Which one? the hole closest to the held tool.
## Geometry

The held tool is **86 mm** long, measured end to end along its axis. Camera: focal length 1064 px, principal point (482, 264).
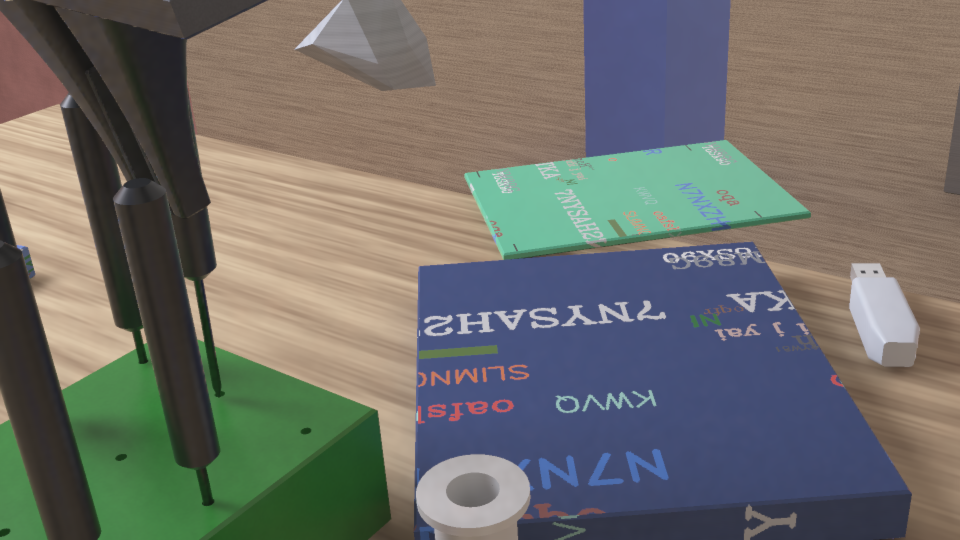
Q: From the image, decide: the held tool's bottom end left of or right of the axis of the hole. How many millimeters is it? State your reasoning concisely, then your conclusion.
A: Bottom at (219, 397), hole at (219, 394)
Gap along the axis ≈ 0.2 mm
Pushed straight in, it lands at (219, 398)
Its miss has a component of 1.5 px left
Scale that way ≈ 4.75 px/mm
Offset = 1.5 / 4.75 = 0.3 mm
Final answer: 0.3 mm left
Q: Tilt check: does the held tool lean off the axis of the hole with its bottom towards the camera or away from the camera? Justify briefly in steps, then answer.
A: If it were straight, the held tool would be seen about 58° from end-on
It's seen about 55° from end-on
Its top leans 58 - 55 = 3° towards the camera, so its bottom points away from the camera
Final answer: away
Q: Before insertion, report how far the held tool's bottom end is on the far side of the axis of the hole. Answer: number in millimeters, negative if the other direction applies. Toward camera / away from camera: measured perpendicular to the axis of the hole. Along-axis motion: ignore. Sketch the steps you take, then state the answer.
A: Bottom at (219, 397), hole at (219, 394)
Gap along the axis ≈ 0.2 mm
Pushed straight in, it lands at (219, 398)
Its miss has a component of 3.9 px towards the camera
Scale that way ≈ 2.44 px/mm
Offset = 3.9 / 2.44 = 1.6 mm
Final answer: -1.6
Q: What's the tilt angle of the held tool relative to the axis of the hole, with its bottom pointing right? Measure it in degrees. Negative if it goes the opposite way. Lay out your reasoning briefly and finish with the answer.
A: Bottom at (219, 397)
30 mm back along its center line: (197, 278)
If it were straight, that would be at (193, 275)
The difference has a component of 3.4 px right
At about 5.08 px/mm, that's 3.4 / 5.08 = 0.7 mm
Its top leans asin(0.7 / 30) = 1° that way, so its bottom points left
Final answer: -1
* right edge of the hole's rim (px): (225, 392)
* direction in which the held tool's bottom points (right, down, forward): [0.02, 0.87, 0.49]
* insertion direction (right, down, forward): [0.06, 0.89, 0.45]
